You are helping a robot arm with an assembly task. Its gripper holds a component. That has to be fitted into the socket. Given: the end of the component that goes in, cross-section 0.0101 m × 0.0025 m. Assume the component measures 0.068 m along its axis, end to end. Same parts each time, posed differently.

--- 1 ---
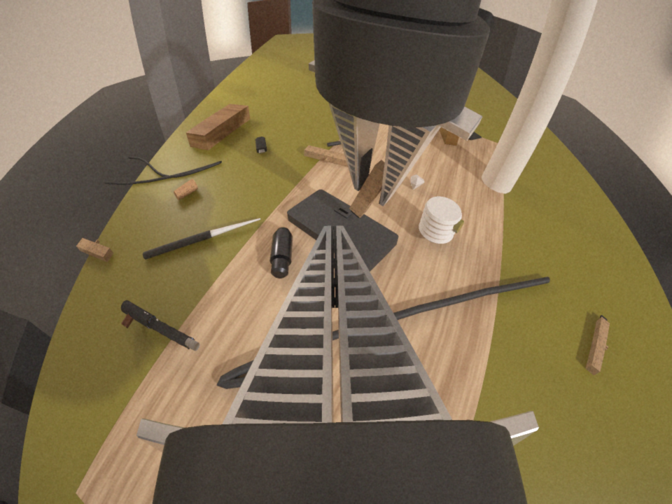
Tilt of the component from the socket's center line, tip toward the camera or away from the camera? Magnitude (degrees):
away, 14°

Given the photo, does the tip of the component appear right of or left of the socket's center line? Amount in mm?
right, 11.2 mm

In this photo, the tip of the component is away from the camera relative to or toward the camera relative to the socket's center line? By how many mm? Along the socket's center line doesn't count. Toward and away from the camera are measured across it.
toward, 12.3 mm
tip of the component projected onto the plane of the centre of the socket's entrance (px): (354, 220)

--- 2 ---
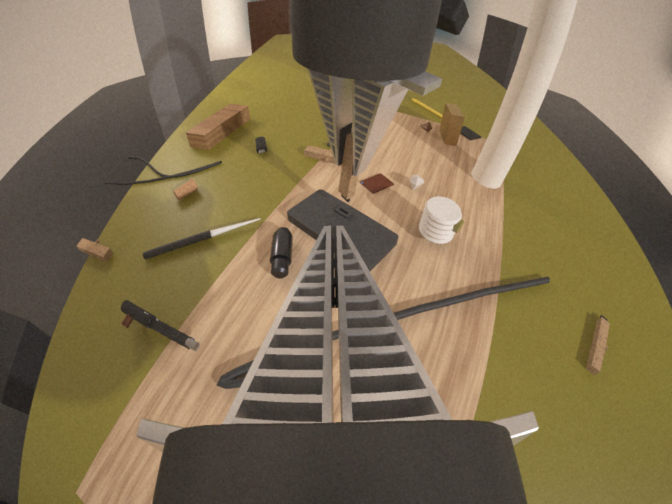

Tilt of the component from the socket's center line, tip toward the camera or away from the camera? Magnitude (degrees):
away, 3°

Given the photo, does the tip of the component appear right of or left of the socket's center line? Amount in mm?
right, 1.2 mm

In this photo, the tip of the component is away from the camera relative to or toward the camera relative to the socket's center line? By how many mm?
away, 1.3 mm
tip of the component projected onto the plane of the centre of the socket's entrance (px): (344, 210)

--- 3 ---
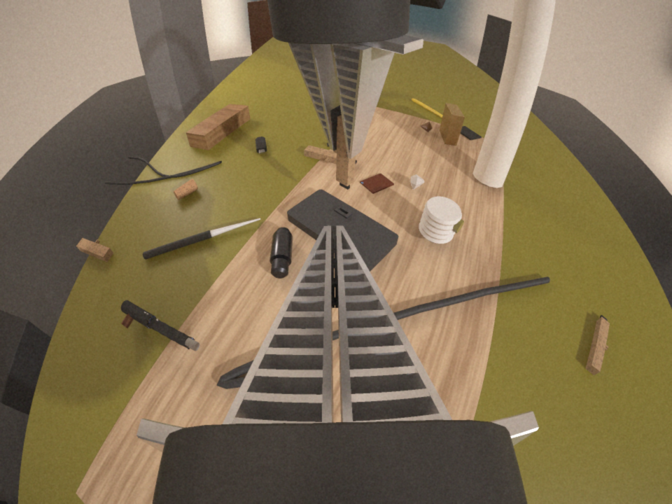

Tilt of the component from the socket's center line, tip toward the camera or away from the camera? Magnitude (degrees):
0°

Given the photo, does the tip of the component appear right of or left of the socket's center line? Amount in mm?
0.0 mm

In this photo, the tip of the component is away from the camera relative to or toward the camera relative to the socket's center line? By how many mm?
0.0 mm
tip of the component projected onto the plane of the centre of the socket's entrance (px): (343, 211)

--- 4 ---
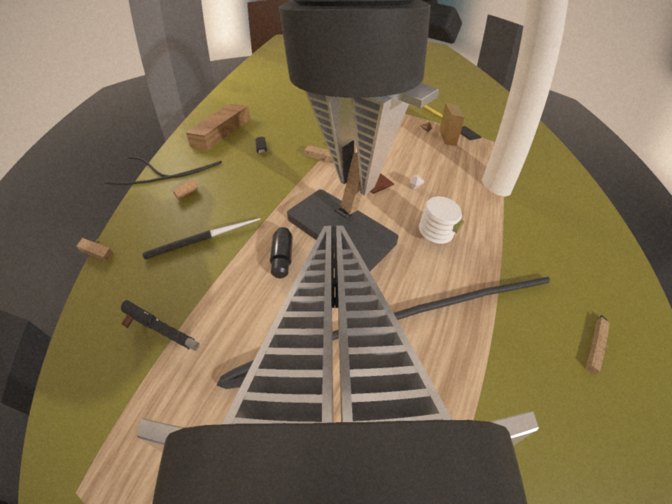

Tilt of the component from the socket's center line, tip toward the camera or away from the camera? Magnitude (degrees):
away, 6°

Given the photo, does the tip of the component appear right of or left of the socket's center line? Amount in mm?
right, 4.0 mm

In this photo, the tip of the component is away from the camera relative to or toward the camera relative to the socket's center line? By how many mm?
toward, 5.4 mm
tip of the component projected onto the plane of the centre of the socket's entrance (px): (347, 215)

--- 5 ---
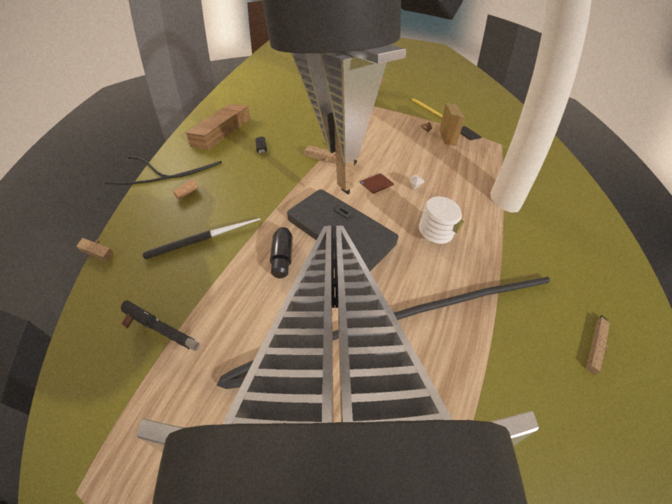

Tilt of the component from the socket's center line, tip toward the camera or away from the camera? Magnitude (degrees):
toward, 3°

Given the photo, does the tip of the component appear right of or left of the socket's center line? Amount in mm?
right, 1.0 mm

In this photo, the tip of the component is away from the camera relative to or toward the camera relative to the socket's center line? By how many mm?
away, 1.5 mm
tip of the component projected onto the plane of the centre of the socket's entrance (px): (344, 210)

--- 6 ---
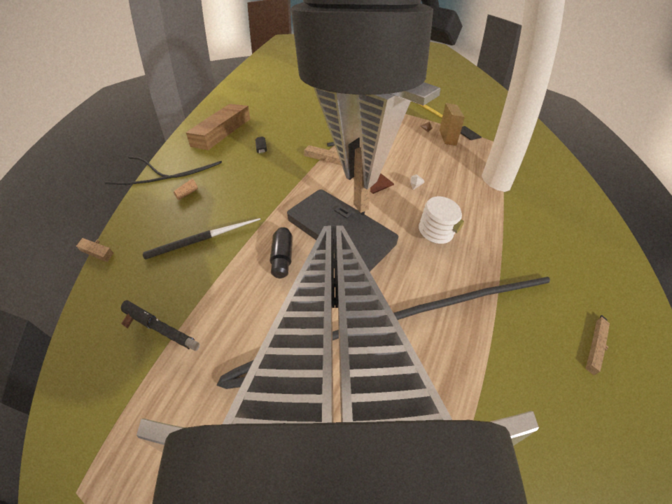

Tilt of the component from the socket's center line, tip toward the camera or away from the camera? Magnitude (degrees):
0°

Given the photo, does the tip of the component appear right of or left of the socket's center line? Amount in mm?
right, 16.8 mm

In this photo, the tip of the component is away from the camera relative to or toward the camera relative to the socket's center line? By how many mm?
toward, 0.1 mm
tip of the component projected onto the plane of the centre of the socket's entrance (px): (360, 212)

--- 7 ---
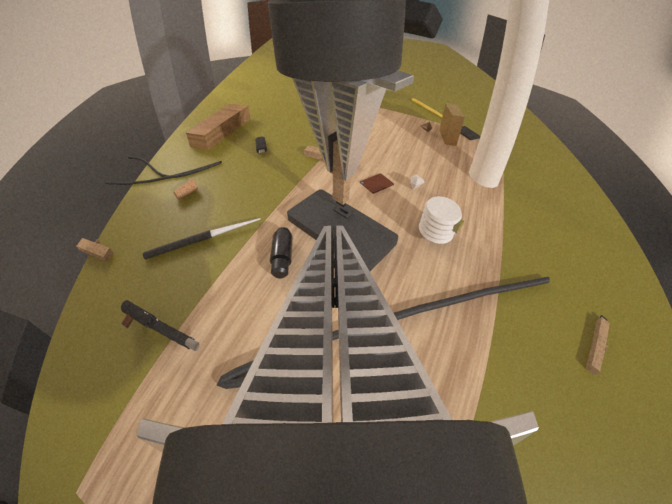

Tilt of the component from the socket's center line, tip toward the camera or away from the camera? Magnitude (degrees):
0°

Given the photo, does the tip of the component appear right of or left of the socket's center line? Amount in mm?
left, 2.9 mm

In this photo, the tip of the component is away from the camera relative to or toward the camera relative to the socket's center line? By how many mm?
away, 4.4 mm
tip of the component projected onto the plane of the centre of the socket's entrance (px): (340, 207)

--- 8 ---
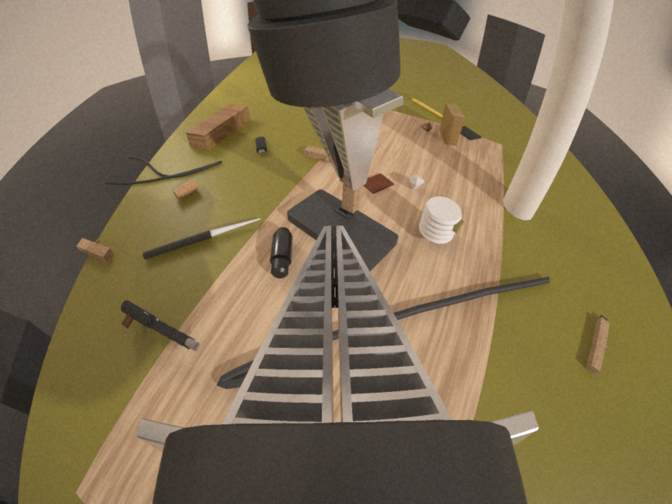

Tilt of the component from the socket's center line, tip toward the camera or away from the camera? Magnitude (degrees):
toward, 1°

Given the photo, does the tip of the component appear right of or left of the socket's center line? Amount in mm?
right, 6.0 mm

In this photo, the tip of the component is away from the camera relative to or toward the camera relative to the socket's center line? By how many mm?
toward, 4.2 mm
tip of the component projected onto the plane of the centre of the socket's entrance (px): (349, 214)
